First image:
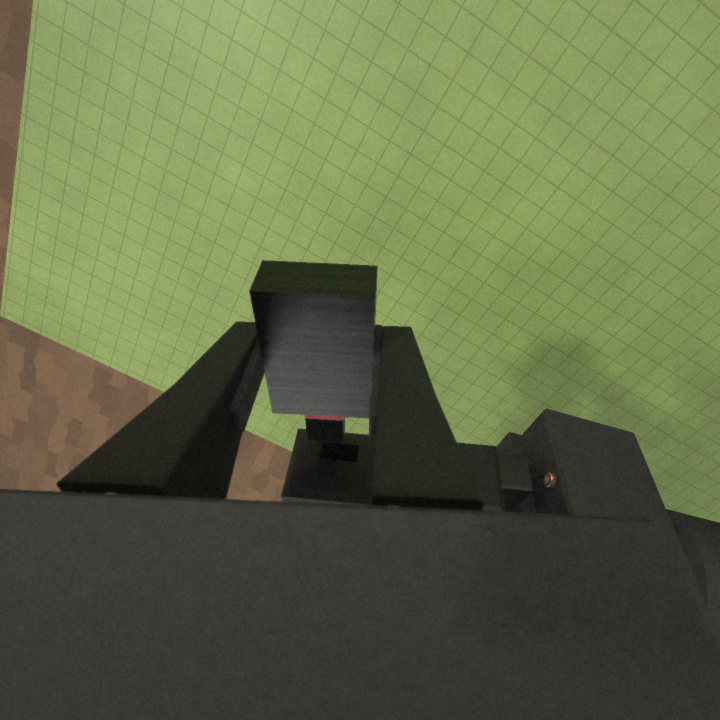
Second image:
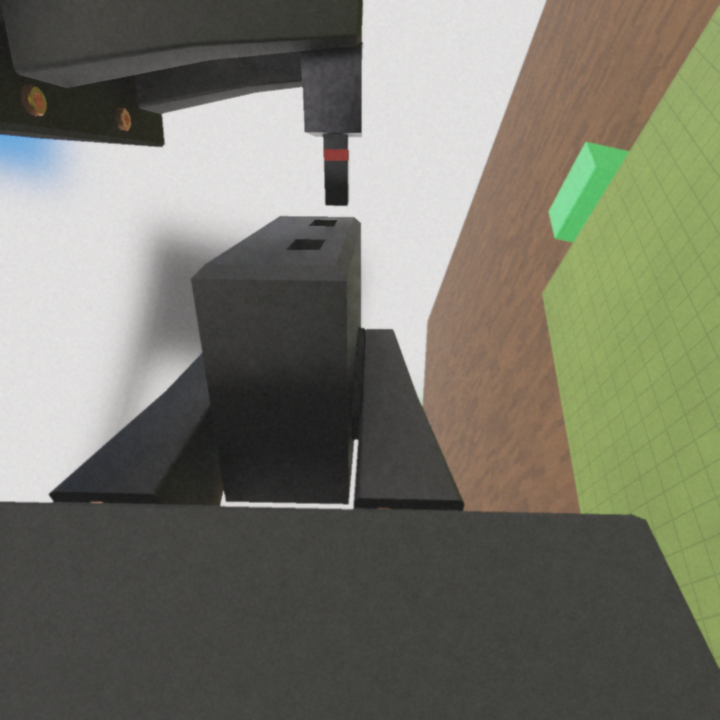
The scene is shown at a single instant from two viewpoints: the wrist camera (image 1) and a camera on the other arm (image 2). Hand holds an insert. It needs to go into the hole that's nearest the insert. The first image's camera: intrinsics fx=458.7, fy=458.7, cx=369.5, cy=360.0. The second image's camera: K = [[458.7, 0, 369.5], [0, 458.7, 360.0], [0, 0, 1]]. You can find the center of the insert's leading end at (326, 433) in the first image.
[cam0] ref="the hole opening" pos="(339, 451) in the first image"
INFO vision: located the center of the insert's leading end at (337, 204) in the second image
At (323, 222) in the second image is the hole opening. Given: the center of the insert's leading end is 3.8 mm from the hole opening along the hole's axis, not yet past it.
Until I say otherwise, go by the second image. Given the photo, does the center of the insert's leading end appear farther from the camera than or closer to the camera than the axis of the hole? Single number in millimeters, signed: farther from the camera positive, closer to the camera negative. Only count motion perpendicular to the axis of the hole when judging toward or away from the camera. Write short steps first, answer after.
The second image: leading end at (337, 204), hole at (323, 222)
The first image: leading end at (326, 433), hole at (339, 451)
Let g be the gap along the axis, d the offset away from the second image's camera, and s the offset to the right in the second image
s ≈ 3.4 mm
In the second image it looks 4.2 mm out along the axis: 0.99 g + 0.14 d = 4.2
In the first image it looks -3.5 mm across the axis (right is positive): -1.0 d + 0.05 s = -3.5
Solving: g = 3.7 mm, d = 3.7 mm
Answer: 3.7
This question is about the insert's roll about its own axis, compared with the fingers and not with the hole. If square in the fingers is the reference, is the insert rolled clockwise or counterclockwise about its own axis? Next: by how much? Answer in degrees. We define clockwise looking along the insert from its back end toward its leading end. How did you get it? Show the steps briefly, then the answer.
Across its leading end, its midline runs from (326, 204) to (348, 204)
Square in the fingers, that would run from (326, 204) to (348, 204)
So it's rolled about 0°
Answer: 0°
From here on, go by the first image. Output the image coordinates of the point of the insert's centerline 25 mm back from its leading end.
(322, 370)
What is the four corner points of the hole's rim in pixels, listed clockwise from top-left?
(323, 441), (359, 445), (356, 462), (319, 458)
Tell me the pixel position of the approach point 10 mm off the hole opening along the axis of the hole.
(339, 429)
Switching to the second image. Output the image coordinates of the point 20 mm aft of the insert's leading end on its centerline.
(335, 108)
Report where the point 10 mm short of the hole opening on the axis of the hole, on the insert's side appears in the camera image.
(322, 176)
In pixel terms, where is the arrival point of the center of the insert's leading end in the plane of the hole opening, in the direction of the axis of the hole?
(338, 220)
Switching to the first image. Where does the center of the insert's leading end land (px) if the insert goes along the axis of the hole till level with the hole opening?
(327, 441)
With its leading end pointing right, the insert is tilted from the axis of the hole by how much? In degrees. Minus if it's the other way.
1
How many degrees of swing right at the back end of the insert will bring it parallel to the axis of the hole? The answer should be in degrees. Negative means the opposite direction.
1
